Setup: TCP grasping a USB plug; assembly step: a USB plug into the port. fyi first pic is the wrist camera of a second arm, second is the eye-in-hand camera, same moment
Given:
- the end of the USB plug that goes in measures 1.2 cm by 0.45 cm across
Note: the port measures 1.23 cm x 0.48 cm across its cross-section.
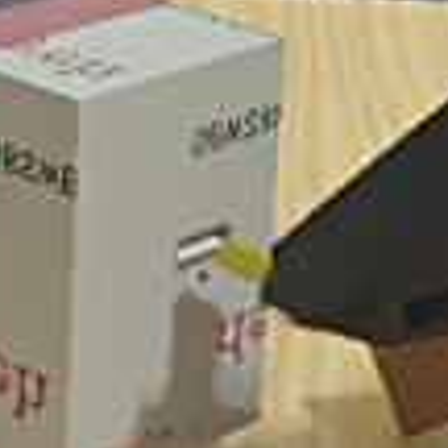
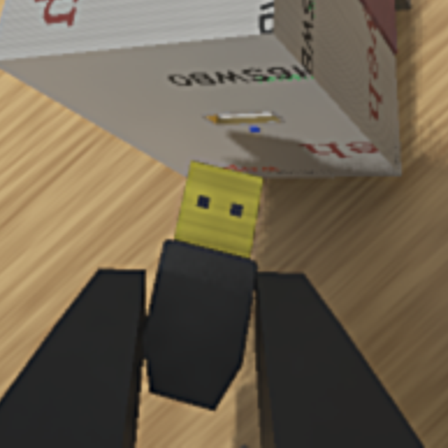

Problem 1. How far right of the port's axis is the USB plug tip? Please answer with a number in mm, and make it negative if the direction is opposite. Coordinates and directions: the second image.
-2.0

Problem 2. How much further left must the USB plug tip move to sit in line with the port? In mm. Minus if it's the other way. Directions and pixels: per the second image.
-2.0

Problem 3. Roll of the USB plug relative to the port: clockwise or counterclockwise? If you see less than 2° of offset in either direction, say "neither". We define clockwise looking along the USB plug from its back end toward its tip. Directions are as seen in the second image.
Clockwise

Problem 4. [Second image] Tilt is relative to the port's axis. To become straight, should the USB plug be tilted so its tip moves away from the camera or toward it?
It should be tilted so its tip moves away from the camera.

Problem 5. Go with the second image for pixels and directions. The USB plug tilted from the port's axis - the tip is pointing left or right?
Right

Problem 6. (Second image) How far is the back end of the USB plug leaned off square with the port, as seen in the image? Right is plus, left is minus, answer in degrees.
-7°
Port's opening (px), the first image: (204, 246)
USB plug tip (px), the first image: (240, 258)
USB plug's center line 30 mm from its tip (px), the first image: (379, 325)
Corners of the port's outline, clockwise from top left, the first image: (179, 242), (229, 222), (228, 249), (178, 270)
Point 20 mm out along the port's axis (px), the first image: (302, 283)
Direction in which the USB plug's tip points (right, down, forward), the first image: [-0.66, -0.28, 0.70]
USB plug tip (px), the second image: (226, 170)
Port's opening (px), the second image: (242, 118)
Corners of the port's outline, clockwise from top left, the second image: (204, 115), (271, 112), (281, 121), (216, 124)
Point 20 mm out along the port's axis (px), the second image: (233, 248)
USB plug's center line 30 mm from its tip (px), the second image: (184, 391)
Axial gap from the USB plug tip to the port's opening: 8.8 mm
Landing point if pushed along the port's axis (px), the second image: (231, 116)
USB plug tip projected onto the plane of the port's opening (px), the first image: (197, 242)
